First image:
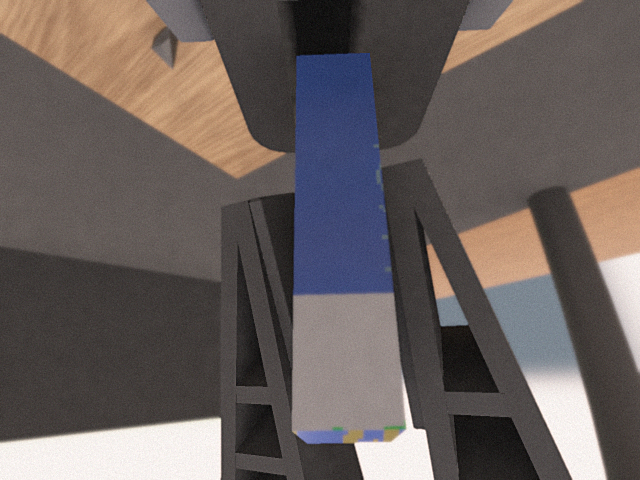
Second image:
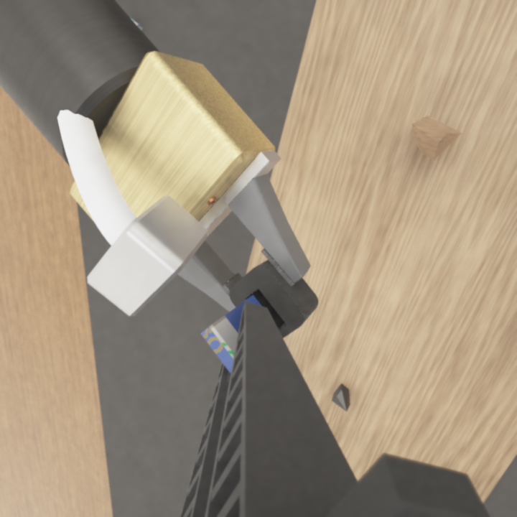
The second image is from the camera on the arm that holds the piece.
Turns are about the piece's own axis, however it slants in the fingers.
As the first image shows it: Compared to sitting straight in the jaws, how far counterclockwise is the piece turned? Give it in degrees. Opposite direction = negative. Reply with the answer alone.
-22
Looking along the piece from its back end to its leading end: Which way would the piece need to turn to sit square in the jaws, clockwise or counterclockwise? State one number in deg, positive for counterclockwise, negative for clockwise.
+22
